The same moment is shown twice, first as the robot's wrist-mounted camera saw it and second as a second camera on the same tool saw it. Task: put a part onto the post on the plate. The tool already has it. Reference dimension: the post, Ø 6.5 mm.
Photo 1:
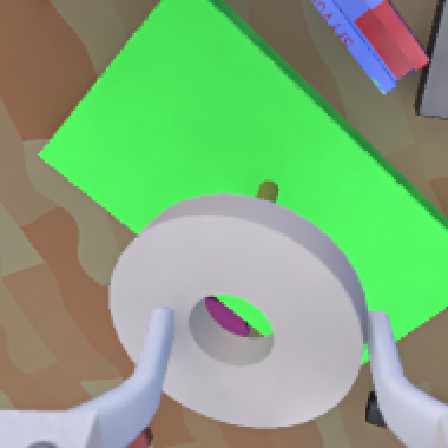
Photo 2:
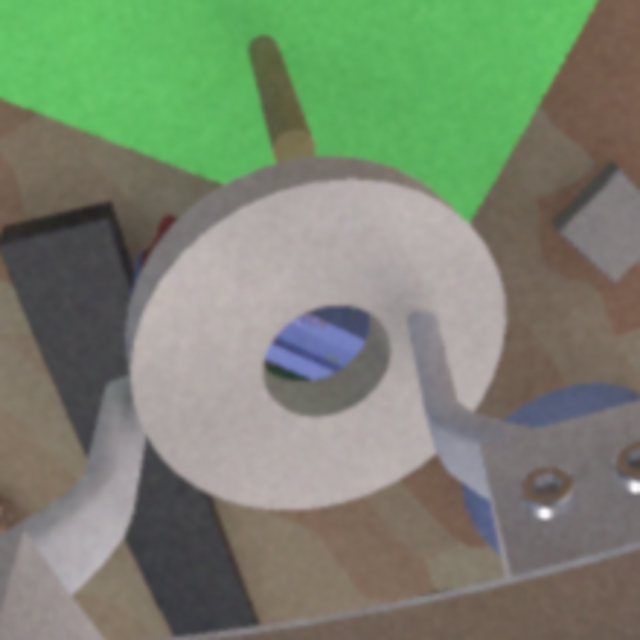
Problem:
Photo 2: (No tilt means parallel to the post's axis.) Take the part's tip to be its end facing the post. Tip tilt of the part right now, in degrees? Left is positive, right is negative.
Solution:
+8°

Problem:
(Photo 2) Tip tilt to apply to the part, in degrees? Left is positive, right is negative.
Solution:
-8°

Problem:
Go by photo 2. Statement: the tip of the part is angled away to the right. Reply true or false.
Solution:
false

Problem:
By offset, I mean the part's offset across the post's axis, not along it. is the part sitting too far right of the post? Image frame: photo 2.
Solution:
no

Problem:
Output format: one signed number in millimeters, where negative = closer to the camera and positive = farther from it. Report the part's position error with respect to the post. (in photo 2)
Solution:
14.2
